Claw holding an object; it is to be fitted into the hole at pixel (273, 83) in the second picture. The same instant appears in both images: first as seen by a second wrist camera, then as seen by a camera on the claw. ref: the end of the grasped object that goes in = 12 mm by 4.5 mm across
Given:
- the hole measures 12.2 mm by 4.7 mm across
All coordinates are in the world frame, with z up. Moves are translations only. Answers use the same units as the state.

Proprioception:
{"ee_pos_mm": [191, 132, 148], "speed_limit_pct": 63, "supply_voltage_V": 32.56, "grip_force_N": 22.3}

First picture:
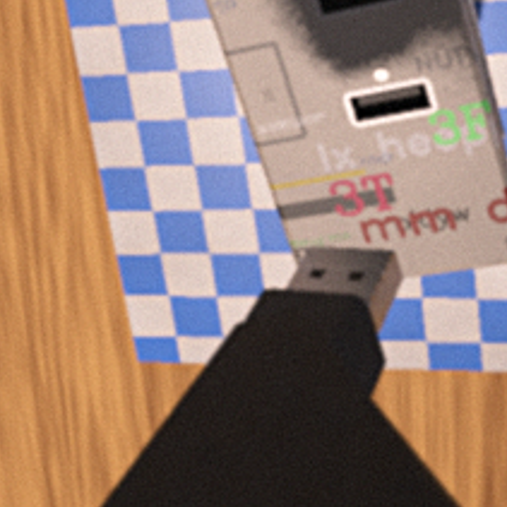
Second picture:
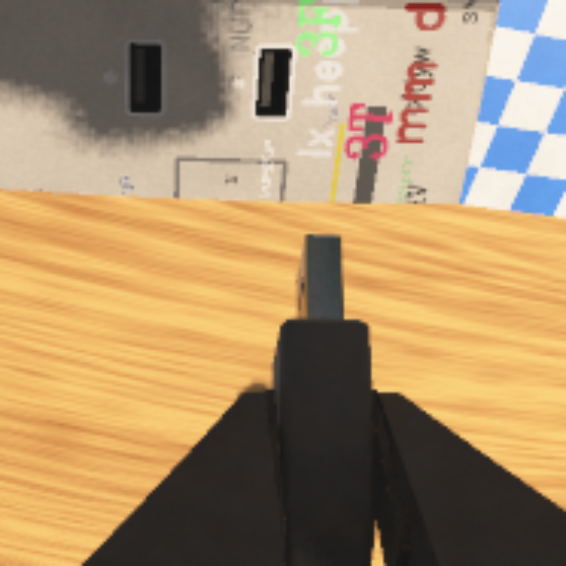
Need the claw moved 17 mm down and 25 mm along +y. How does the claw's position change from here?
[0, 25, -17]

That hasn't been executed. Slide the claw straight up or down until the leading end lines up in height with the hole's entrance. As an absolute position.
[191, 132, 116]
